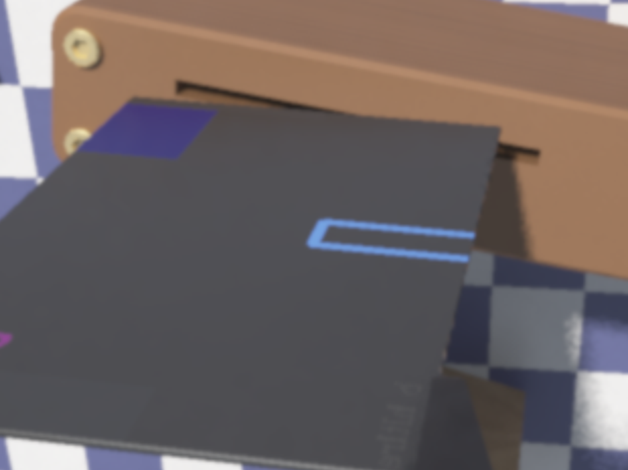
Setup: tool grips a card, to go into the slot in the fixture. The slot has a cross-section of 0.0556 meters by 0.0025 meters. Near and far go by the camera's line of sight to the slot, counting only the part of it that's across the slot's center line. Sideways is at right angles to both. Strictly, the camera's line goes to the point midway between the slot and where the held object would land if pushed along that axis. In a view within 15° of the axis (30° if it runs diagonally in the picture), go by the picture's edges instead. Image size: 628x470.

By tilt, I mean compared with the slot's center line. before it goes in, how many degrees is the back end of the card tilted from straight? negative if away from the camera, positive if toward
-2°

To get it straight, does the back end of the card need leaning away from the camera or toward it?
Toward the camera

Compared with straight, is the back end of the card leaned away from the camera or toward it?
Away from the camera

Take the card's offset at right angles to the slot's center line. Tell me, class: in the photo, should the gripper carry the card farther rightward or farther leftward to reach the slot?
It should carry it farther rightward.

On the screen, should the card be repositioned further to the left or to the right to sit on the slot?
It should be repositioned further to the right.

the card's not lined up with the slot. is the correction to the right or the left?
to the right

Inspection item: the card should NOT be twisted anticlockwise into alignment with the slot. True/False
True

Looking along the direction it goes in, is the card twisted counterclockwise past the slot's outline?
Yes.
